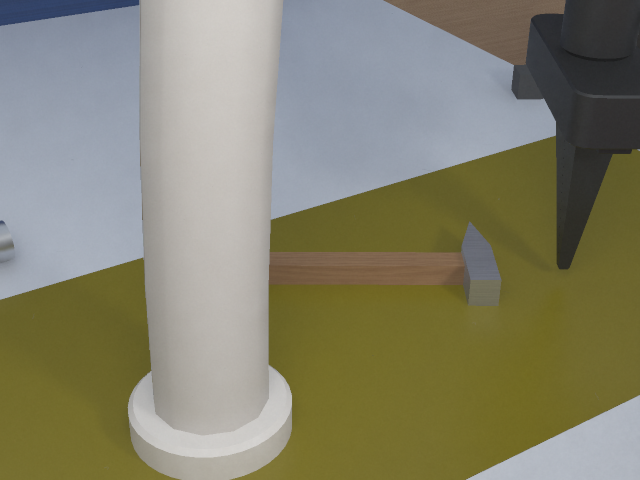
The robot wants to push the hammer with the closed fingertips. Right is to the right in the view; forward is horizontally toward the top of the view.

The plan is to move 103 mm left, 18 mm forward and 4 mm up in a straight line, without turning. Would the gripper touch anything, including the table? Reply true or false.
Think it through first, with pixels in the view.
Path of the gripper's tip: [562, 267] to [411, 248]
Height above the table: 10 mm to 14 mm
After 46 mm, a finger hits the hammer at [491, 251].
Answer: true
